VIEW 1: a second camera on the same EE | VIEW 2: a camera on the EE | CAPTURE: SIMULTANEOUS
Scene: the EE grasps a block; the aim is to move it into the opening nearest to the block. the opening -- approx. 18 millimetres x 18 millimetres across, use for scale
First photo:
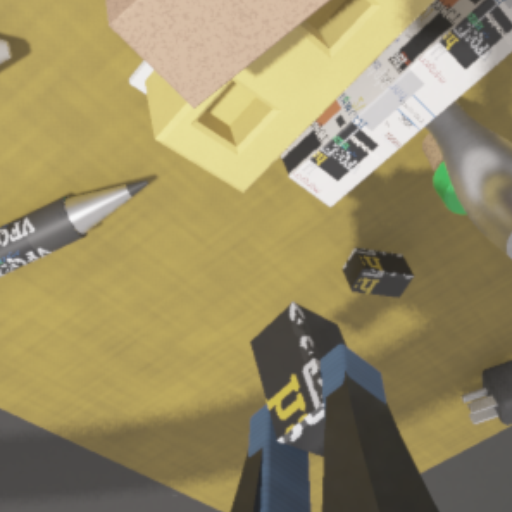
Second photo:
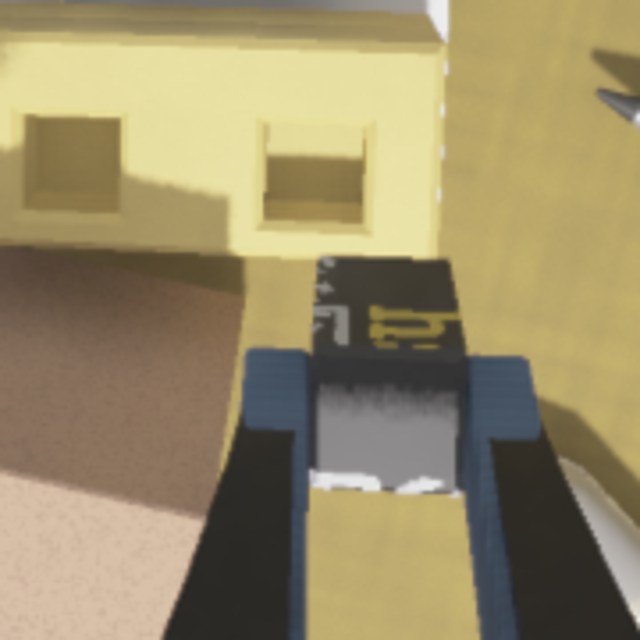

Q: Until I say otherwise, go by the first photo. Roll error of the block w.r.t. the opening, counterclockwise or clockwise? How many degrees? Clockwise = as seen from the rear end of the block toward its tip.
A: Counterclockwise, 1°
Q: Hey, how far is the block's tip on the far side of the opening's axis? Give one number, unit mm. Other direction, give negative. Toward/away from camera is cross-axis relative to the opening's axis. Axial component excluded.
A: 8.3
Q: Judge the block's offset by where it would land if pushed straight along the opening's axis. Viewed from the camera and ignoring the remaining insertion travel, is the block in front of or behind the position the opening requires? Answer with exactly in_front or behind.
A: behind
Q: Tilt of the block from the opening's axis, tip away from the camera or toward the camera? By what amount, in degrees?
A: Away, 2°
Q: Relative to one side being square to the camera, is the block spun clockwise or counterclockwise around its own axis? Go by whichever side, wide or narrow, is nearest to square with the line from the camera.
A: Counterclockwise
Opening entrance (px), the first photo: (235, 117)
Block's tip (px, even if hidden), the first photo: (293, 330)
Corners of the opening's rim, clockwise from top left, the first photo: (233, 82), (274, 111), (237, 149), (197, 123)
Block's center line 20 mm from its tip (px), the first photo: (316, 397)
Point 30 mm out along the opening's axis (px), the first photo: (255, 171)
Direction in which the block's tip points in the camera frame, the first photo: [-0.17, -0.60, 0.78]
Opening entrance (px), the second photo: (314, 175)
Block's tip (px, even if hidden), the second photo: (381, 315)
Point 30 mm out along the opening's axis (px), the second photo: (314, 223)
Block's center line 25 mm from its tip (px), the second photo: (386, 405)
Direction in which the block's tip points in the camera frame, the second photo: [0.12, -0.16, 0.98]
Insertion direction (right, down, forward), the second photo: [0.09, -0.14, 0.99]
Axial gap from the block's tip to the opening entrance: 82.7 mm
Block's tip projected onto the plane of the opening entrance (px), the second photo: (361, 151)
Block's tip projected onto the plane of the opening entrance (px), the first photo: (230, 142)
